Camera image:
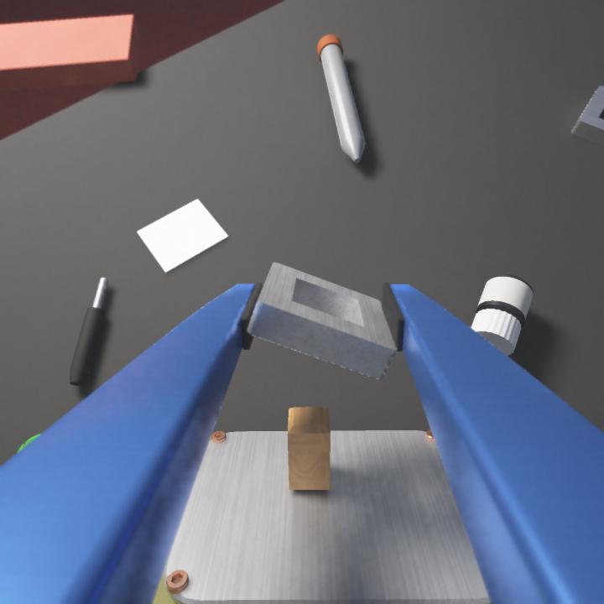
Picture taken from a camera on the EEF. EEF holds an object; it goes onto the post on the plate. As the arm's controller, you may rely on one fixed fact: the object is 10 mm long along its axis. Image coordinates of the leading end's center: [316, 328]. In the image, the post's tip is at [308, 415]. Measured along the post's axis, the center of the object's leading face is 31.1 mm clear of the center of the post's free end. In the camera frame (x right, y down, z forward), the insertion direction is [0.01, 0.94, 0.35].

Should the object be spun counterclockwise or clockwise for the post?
Counterclockwise

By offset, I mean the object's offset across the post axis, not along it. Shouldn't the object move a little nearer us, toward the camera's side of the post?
Yes
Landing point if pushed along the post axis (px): [316, 413]

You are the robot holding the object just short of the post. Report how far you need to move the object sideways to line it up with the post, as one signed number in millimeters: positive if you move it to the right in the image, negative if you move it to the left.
-2.6 mm

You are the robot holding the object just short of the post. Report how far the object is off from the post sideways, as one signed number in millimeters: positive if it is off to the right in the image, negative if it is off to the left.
+2.6 mm

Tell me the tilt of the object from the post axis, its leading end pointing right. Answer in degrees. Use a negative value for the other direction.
-20.9

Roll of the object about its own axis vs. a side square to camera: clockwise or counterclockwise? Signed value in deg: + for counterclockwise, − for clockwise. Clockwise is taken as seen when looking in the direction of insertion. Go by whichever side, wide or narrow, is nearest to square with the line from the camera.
8.2
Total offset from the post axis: 2.8 mm
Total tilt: 20.9 degrees
